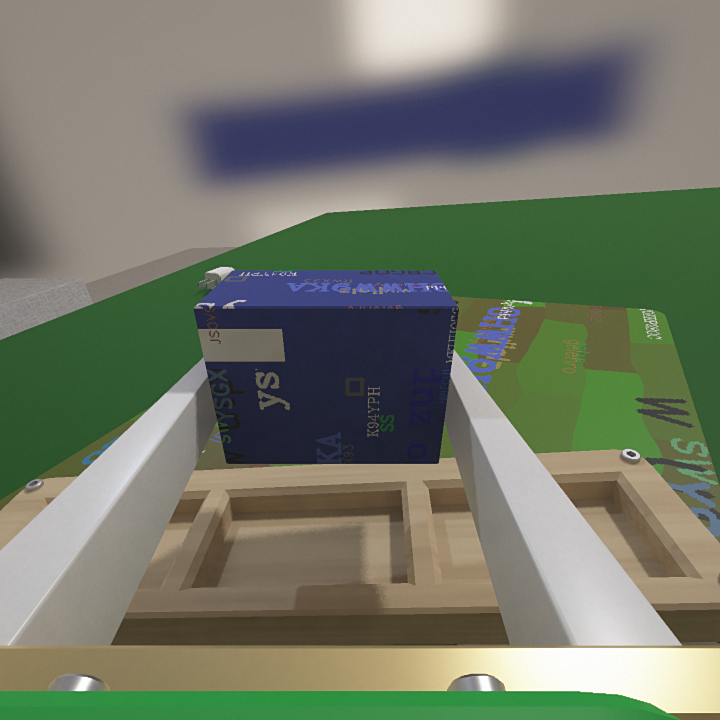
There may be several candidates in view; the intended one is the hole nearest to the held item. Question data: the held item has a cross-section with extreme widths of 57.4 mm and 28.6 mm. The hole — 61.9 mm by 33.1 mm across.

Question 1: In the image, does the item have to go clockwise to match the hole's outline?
Yes.
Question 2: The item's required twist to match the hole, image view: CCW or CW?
CW
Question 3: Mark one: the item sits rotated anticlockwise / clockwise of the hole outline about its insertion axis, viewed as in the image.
anticlockwise
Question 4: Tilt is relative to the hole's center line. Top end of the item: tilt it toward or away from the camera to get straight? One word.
away
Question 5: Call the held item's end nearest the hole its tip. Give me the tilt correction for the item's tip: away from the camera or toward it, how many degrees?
Toward the camera, 2°
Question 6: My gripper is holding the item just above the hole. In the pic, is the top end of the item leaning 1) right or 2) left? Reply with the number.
1
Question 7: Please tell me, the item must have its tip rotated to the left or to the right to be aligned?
To the right.
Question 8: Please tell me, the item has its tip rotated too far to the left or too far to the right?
Too far to the left.
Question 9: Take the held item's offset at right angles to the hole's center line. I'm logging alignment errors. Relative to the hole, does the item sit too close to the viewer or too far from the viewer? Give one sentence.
It sits too far from the viewer.
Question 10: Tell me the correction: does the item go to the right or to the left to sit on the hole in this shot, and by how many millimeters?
To the left, 15.1 millimeters
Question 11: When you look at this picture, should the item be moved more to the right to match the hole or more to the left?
left
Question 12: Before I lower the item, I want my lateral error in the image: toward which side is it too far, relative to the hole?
The right.
